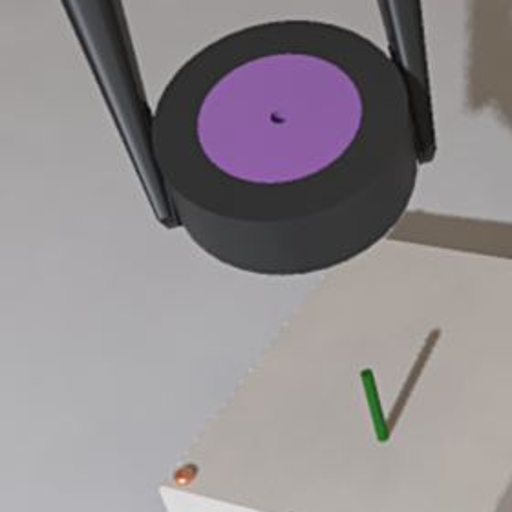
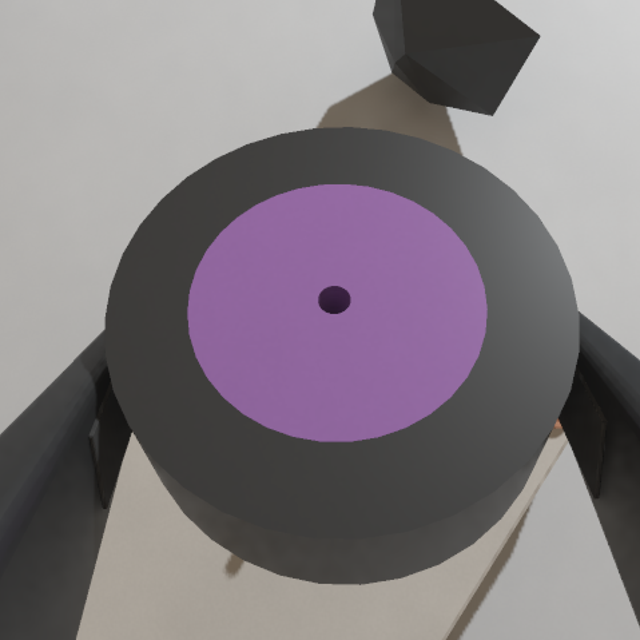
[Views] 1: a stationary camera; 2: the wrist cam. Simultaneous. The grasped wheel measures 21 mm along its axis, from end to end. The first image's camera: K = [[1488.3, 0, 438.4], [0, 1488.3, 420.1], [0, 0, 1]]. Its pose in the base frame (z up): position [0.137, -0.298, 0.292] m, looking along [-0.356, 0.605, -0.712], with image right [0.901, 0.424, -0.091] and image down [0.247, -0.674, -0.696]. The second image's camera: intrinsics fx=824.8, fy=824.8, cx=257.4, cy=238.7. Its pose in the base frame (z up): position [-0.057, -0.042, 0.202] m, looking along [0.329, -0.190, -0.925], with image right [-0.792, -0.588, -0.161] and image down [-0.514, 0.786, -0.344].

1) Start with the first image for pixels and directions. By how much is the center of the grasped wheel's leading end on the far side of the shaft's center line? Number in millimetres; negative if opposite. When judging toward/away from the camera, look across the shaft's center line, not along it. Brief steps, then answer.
Leading end at [295, 175], shaft at [366, 373]
Gap along the axis ≈ 61.3 mm
Pushed straight on, it lands at [346, 363]
Its miss has a component of 14.1 px away from the camera
Scale that way ≈ 2.43 px/mm
Offset = 14.1 / 2.43 = 5.8 mm
Answer: 5.8
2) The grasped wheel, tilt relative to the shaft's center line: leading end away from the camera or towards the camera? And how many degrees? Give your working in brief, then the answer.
If it were straight, the grasped wheel would be seen about 57° from end-on
It's seen about 40° from end-on
Its back end leans 57 - 40 = 17° towards the camera, so its leading end points away from the camera
Answer: away, 17°
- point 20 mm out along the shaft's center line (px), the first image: [351, 315]
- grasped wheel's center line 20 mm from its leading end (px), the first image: [280, 120]
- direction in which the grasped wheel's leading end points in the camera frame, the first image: [0.09, 0.48, 0.87]
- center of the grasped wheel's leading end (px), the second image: [338, 374]
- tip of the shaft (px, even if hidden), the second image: [318, 390]
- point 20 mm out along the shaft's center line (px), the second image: [315, 377]
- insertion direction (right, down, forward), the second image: [0.10, 0.30, 0.95]
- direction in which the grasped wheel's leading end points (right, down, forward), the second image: [0.10, 0.58, 0.81]
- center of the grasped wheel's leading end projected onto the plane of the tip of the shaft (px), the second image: [340, 416]
